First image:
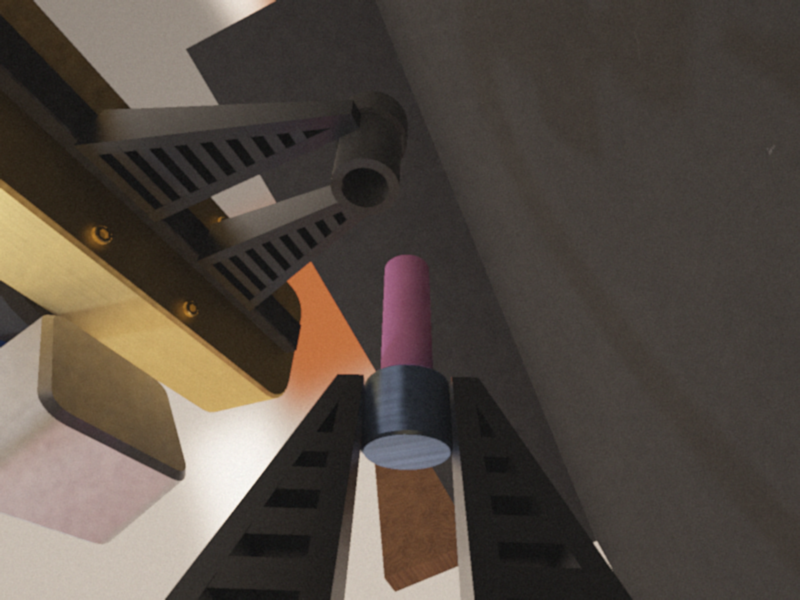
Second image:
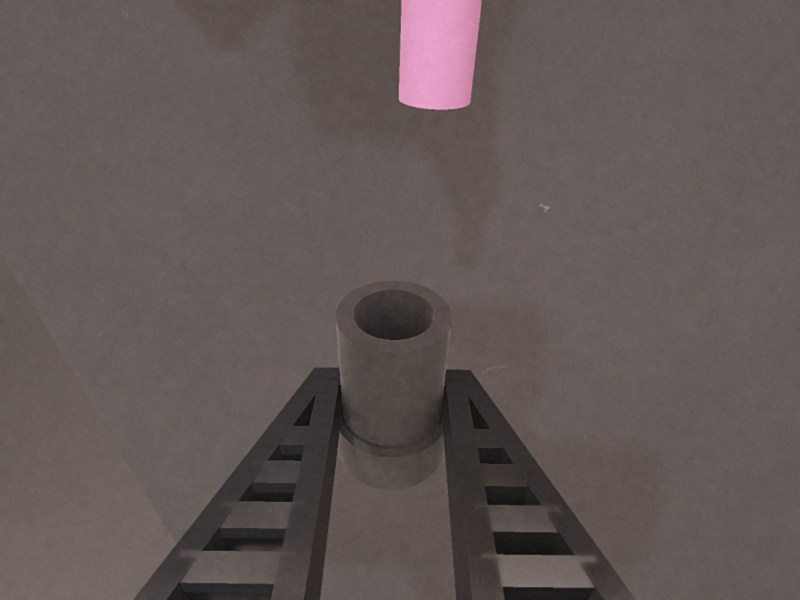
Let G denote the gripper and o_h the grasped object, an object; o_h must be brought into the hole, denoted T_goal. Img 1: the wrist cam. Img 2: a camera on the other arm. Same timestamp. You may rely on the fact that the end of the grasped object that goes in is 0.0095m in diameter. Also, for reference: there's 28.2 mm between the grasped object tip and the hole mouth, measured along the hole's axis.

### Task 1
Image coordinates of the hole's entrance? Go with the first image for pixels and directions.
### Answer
(365, 188)
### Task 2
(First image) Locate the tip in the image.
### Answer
(407, 270)
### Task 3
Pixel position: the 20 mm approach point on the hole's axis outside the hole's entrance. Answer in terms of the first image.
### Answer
(358, 242)
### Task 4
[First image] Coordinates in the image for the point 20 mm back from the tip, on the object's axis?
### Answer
(406, 347)
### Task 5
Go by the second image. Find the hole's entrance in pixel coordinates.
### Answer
(393, 313)
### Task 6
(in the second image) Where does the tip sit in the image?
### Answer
(434, 100)
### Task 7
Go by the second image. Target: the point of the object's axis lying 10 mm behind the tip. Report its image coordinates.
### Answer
(440, 12)
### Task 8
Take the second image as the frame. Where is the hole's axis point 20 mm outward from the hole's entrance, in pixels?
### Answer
(396, 188)
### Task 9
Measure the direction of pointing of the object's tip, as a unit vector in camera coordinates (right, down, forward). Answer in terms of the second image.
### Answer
[-0.03, 0.81, 0.58]
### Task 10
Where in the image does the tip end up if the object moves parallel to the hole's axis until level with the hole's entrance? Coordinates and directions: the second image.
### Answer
(423, 276)
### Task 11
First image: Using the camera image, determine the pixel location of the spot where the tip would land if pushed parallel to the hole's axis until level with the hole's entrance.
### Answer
(409, 190)
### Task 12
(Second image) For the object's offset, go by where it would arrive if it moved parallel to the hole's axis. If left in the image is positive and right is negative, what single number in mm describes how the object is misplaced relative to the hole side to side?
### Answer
-4.4 mm
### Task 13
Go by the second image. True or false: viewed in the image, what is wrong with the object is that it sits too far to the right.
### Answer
True
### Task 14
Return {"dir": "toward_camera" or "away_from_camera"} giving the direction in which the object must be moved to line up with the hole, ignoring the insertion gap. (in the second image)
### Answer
{"dir": "toward_camera"}
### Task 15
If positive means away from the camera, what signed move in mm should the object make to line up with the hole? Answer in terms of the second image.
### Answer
-10.4 mm
